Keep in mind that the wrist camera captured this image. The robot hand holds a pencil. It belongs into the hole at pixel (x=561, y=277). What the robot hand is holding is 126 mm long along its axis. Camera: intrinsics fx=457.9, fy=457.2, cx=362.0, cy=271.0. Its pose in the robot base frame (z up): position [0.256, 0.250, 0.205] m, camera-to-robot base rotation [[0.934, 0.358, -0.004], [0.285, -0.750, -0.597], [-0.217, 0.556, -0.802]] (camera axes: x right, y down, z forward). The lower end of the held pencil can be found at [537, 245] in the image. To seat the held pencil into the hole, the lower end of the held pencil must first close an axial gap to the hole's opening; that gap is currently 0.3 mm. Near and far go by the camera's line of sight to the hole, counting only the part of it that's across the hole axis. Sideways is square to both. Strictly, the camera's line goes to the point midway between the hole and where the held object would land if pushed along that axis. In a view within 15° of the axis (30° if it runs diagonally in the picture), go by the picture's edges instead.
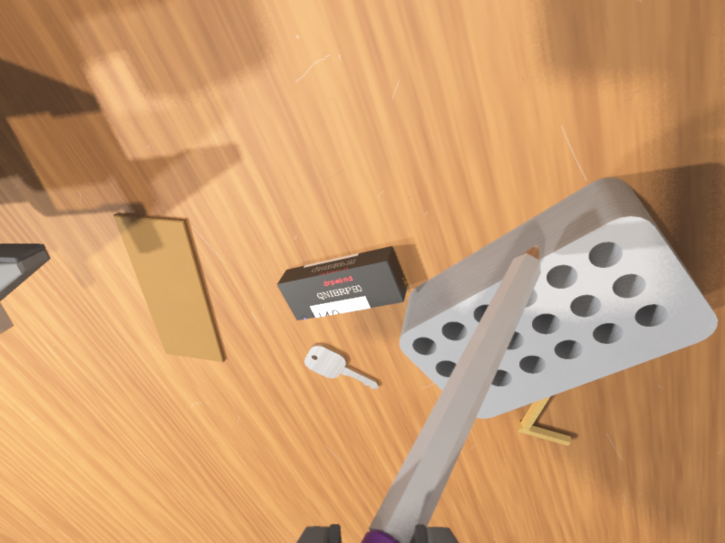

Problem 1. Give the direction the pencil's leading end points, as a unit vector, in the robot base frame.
[0.27, 0.16, -0.95]
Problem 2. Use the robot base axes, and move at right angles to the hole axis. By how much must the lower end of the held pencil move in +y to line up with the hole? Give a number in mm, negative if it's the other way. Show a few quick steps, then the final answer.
Move right ≈ 6.2 mm, along [0.78, 0.62, 0.00]
Move away from the camera ≈ 15.6 mm, along [0.62, -0.78, 0.00]
y: 6.2 × 0.62 + 15.6 × -0.78 = -8.3 mm
So: -8.3
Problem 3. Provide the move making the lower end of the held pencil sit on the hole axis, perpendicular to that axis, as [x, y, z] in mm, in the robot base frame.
[14.5, -8.4, 0.0]
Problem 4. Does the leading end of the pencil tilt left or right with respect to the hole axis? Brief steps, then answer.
Leading end at [537, 245]
50 mm back along its center line: [493, 335]
If it were straight, that would be at [553, 339]
The difference has a component of 58.5 px left
At about 3.73 px/mm, that's 58.5 / 3.73 = 15.7 mm
Its tail end leans asin(15.7 / 50) = 18° that way, so its leading end points right
So: Right
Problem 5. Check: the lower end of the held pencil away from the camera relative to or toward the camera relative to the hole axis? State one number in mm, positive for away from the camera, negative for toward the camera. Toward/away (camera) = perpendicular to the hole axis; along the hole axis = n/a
-15.6
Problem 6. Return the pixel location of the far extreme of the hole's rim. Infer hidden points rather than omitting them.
[564, 288]
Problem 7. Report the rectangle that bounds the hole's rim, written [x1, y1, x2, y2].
[546, 264, 577, 288]
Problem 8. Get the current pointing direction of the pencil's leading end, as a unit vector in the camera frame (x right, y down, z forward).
[0.51, -0.55, 0.66]
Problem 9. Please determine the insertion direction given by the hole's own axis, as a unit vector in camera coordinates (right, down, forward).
[0.22, -0.56, 0.80]
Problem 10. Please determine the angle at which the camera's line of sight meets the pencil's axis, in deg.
34°
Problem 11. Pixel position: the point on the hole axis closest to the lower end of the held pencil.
[562, 277]
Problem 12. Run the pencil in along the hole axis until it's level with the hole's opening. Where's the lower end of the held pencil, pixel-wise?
[536, 245]
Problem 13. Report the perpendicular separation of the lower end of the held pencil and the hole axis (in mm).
16.7 mm
